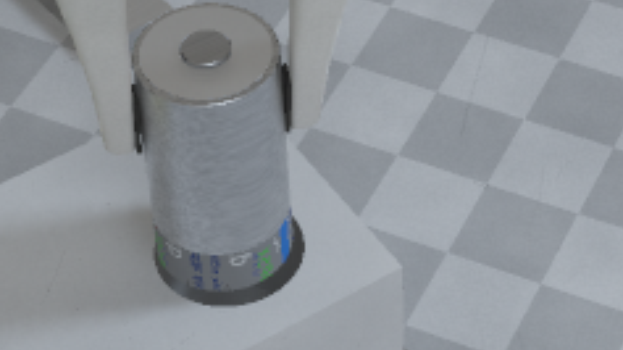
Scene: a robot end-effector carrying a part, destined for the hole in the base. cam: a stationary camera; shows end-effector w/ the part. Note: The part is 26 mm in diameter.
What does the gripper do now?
It's lined up and straight, so push it straight in.
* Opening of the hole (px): (229, 248)
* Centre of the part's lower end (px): (224, 240)
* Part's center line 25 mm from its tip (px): (215, 150)
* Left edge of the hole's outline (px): (154, 256)
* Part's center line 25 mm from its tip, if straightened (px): (215, 150)
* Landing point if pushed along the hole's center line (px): (225, 246)
